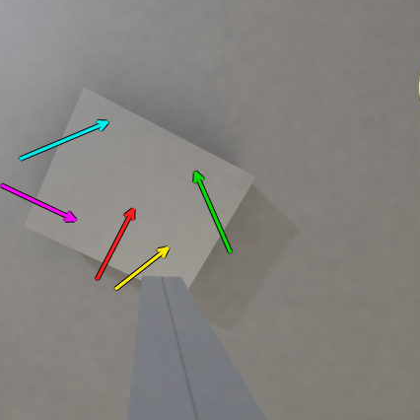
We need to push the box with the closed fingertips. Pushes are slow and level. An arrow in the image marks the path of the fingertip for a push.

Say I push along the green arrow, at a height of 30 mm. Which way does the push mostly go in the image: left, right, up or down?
up

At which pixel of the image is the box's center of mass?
(136, 196)

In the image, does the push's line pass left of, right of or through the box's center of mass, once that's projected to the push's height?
Right of it

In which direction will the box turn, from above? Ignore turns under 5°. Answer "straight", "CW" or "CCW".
CCW
